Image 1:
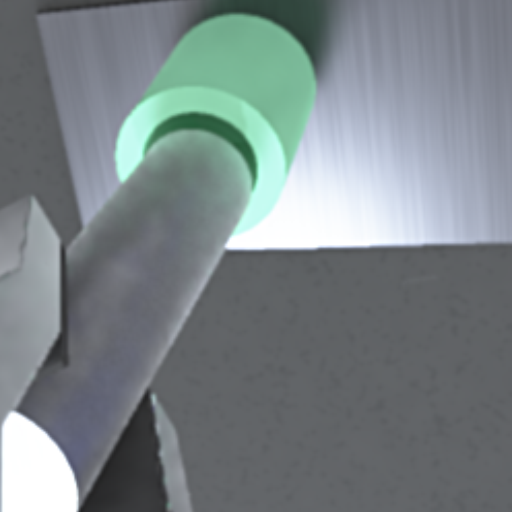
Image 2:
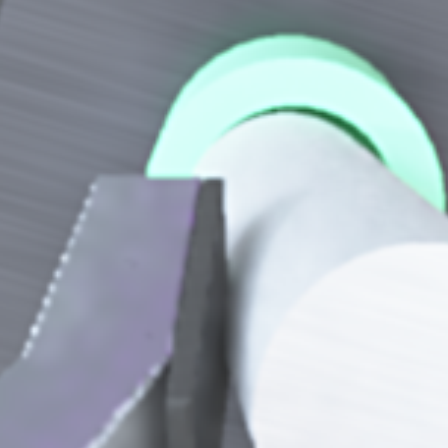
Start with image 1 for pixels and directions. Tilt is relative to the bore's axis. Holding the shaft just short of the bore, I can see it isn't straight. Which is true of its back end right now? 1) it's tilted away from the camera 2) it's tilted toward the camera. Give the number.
2
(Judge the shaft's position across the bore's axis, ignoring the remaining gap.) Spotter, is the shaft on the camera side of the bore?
No
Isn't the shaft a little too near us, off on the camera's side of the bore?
No
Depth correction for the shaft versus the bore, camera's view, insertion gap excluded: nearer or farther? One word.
nearer
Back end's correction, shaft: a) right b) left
a
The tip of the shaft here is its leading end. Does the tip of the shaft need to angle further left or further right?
Further left
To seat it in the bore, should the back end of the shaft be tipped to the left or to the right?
right
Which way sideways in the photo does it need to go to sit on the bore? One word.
left
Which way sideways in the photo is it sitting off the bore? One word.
right
